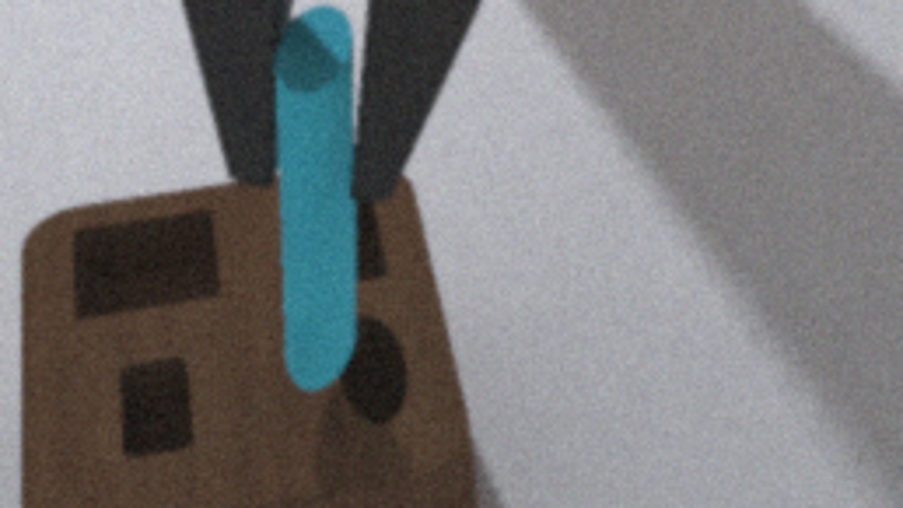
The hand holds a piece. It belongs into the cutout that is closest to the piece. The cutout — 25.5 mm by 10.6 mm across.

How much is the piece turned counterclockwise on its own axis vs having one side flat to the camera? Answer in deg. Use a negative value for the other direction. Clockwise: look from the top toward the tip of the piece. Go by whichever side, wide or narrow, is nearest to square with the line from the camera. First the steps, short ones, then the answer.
Across its tip, its midline runs from (288, 337) to (354, 341)
Square to the camera, that would run from (287, 340) to (354, 338)
So it's rolled about 9° clockwise
So: -9

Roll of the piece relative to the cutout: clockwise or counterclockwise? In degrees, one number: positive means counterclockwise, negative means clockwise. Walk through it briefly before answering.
Across its tip, its midline runs from (288, 337) to (354, 341)
Matched to the cutout, that would run from (288, 342) to (354, 336)
So it's rolled about 14° clockwise
So: -14

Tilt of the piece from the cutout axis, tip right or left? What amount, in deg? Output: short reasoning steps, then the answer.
Tip at (321, 339)
50 mm back along its center line: (314, 58)
If it were straight, that would be at (278, 76)
The difference has a component of 38.9 px right
At about 7.28 px/mm, that's 38.9 / 7.28 = 5.3 mm
Its top leans asin(5.3 / 50) = 6° that way, so its tip points left
So: 6 deg left

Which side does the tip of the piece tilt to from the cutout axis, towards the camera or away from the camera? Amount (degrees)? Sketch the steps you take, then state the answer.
If it were straight, the piece would be seen about 48° from end-on
It's seen about 52° from end-on
Its top leans 52 - 48 = 4° away from the camera, so its tip points towards the camera
So: 4 deg towards

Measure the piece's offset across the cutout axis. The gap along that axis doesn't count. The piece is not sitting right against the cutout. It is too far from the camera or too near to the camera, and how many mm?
Too near to the camera, by 1.5 mm.

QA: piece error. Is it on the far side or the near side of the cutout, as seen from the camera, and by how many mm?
Near side, 1.5 mm
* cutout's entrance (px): (372, 368)
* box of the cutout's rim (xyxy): [337, 316, 407, 423]
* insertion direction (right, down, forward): [-0.01, 0.76, 0.64]
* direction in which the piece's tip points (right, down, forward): [-0.09, 0.82, 0.56]
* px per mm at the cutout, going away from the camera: 4.3
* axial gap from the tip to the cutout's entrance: 9.3 mm
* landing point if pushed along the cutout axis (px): (328, 382)
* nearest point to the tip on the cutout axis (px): (366, 325)
